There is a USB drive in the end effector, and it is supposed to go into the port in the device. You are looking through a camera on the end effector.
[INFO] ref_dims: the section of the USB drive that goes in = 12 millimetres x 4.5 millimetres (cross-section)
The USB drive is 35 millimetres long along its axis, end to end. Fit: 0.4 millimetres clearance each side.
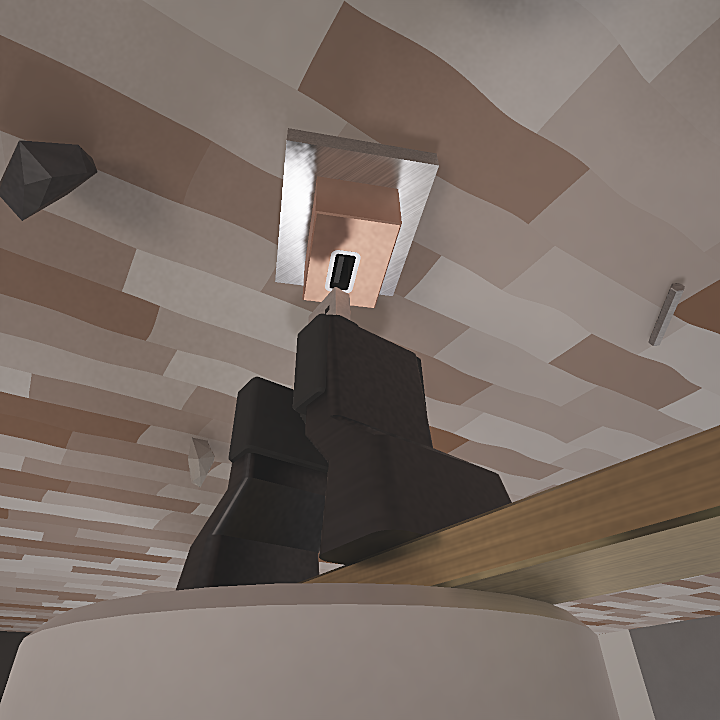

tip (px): (328, 305)
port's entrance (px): (342, 272)
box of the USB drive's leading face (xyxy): [308, 285, 350, 323]
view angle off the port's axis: 44°
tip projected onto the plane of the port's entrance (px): (329, 272)

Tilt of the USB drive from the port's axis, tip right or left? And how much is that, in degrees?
1° left

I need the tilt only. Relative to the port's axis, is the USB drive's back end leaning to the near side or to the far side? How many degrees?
8° to the near side

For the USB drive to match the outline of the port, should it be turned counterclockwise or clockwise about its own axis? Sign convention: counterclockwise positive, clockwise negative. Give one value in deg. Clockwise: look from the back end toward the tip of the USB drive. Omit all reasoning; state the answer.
26

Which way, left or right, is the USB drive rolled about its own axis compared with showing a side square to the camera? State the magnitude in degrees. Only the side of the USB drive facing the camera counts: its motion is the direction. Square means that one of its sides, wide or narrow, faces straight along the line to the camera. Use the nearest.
34° right
